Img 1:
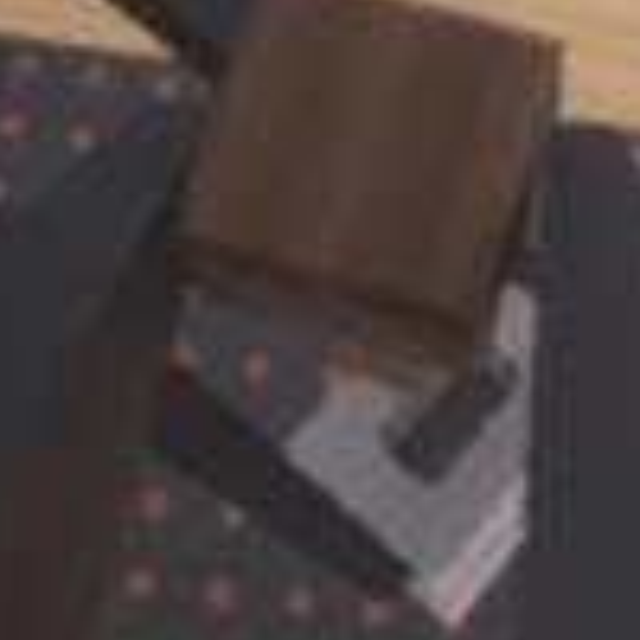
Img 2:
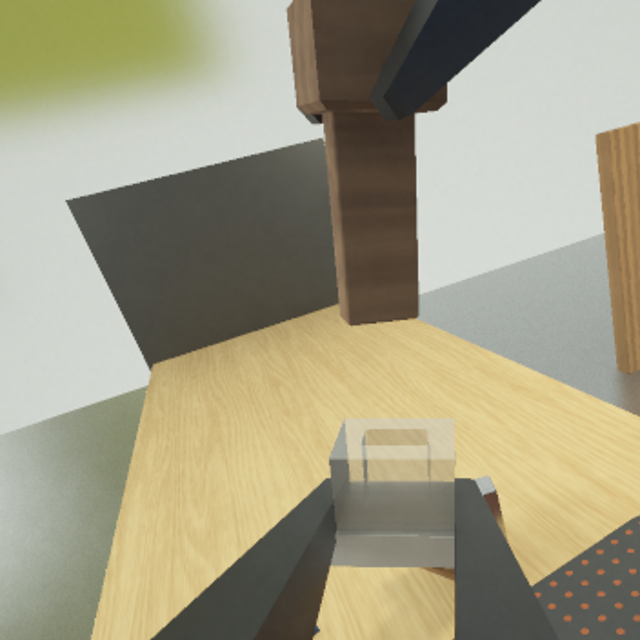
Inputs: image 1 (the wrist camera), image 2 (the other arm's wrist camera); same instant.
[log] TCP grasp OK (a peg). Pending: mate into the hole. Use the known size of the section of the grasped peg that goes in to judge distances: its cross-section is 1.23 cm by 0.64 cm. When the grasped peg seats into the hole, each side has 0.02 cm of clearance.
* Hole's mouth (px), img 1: (449, 405)
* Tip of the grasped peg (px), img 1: (411, 306)
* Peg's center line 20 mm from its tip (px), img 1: (394, 242)
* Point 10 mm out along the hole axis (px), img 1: (444, 385)
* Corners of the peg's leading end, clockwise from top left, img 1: (396, 216), (477, 239), (428, 399), (344, 375)
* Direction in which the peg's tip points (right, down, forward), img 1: [-0.01, 0.37, 0.93]
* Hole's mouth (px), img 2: (395, 437)
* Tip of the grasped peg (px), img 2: (379, 317)
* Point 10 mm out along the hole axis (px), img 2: (393, 389)
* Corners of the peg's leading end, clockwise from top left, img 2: (339, 316), (408, 309), (420, 318), (348, 327)
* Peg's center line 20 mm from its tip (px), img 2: (372, 187)
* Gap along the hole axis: 24.5 mm
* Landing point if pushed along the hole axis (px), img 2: (386, 446)
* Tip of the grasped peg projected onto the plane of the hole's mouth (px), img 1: (428, 366)
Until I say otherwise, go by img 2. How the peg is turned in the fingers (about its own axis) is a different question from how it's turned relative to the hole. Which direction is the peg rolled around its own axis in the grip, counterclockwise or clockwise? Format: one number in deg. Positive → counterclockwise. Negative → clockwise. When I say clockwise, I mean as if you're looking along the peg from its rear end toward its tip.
-14
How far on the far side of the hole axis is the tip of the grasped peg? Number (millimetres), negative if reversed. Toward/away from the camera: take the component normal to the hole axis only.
-3.4
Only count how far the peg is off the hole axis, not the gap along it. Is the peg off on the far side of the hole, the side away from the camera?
No
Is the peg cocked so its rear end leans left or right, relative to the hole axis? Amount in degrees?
0°
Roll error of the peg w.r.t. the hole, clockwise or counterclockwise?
Counterclockwise
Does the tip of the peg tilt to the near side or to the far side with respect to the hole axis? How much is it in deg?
0°
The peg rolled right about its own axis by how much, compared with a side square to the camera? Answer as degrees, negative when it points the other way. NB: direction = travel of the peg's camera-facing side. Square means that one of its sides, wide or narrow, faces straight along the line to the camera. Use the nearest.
16
